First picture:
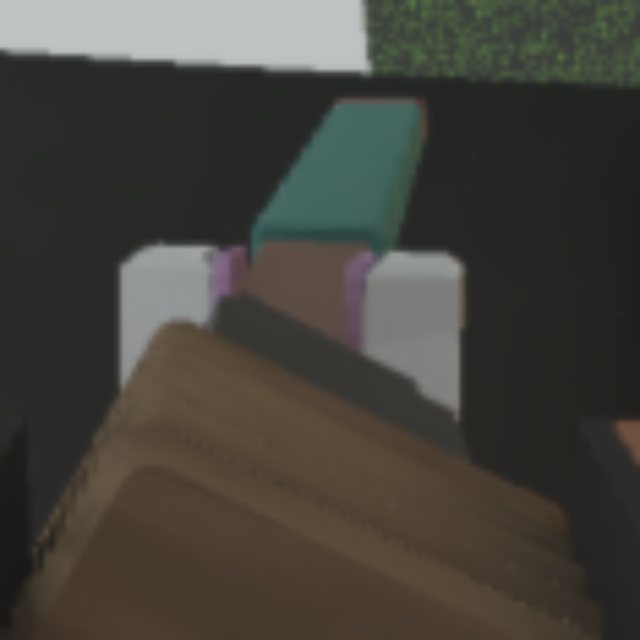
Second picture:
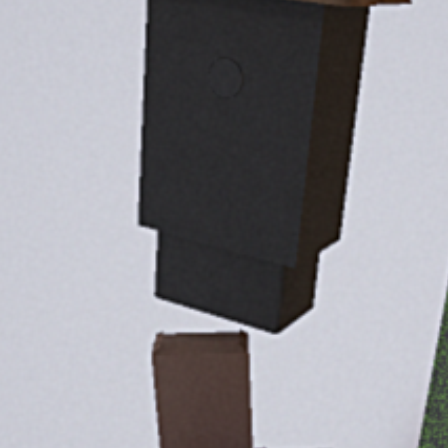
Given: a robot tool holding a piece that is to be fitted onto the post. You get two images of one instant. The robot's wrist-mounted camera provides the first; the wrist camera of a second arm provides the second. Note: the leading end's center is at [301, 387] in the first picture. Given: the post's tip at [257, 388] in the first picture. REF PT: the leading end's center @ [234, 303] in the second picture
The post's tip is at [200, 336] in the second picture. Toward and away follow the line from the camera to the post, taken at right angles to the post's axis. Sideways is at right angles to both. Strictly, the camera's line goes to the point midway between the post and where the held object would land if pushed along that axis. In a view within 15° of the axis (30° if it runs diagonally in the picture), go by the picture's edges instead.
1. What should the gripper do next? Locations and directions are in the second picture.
Swing the piece's back end 7 deg to the left and 2 deg toward the viewer, pivoting on its leading end. Turn it 28 deg anticlockwise, as seen from its back end. Shift the piece 4.2 mm to the left and 1.1 mm toward the viewer. Then guide it straight on.

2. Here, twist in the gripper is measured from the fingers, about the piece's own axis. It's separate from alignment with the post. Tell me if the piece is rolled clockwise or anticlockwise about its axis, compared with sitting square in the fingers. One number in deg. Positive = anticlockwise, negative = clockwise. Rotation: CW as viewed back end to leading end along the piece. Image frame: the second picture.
-28

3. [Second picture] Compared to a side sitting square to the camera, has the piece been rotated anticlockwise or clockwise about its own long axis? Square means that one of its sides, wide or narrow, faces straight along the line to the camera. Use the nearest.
clockwise
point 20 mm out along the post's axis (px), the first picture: [218, 472]
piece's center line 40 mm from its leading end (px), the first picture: [300, 570]
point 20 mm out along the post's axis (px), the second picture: [190, 176]
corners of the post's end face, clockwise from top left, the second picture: [155, 329], [247, 327], [246, 343], [151, 346]
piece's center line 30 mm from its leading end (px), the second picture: [256, 48]
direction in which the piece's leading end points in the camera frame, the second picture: [-0.10, 0.93, 0.35]
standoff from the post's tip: 3.6 mm
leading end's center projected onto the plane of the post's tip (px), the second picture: [235, 330]
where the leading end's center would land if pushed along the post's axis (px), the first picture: [306, 374]

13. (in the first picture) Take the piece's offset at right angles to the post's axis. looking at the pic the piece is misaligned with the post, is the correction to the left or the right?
to the left

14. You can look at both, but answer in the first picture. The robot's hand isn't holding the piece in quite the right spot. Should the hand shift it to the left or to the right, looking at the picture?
It should shift it to the left.
